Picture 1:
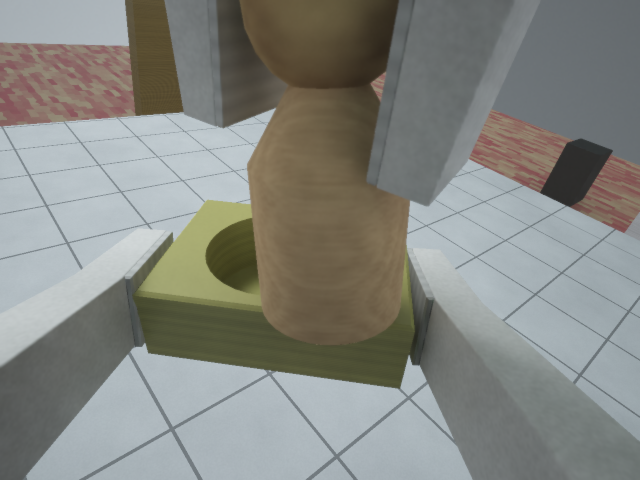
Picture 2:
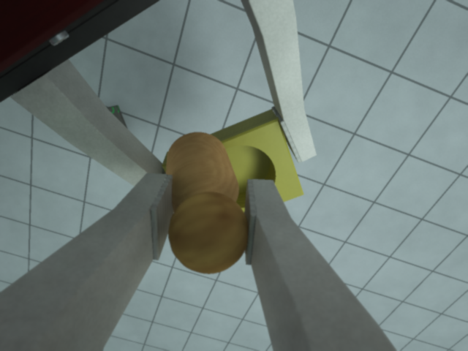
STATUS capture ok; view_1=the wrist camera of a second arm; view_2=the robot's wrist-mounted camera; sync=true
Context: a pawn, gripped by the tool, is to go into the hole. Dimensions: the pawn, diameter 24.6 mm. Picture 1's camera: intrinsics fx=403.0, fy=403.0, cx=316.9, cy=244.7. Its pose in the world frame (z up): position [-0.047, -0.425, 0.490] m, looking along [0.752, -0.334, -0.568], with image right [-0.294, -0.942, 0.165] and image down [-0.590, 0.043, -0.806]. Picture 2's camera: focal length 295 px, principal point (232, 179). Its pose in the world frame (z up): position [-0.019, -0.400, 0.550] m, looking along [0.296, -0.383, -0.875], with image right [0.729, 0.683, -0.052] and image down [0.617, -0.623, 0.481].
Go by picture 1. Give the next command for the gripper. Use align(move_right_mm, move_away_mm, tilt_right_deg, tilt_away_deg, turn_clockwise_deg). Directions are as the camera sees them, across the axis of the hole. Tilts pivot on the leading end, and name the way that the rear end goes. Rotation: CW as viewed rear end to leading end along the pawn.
align(-10.8, 17.5, 4, -6, 0)
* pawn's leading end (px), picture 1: (330, 300)
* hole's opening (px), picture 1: (276, 249)
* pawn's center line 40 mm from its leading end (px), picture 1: (328, 53)
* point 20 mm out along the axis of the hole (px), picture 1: (276, 162)
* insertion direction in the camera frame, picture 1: [-0.05, 0.83, 0.56]
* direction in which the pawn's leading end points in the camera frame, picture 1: [0.02, 0.88, 0.47]
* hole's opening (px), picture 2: (241, 178)
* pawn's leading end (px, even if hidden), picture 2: (197, 160)
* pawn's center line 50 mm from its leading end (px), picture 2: (210, 242)
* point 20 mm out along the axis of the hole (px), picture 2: (245, 202)
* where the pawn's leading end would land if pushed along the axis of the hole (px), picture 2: (197, 158)
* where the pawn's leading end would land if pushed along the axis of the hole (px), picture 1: (330, 306)
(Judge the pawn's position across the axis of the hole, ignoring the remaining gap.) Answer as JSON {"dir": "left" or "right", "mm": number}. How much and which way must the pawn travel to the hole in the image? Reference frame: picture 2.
{"dir": "right", "mm": 18}
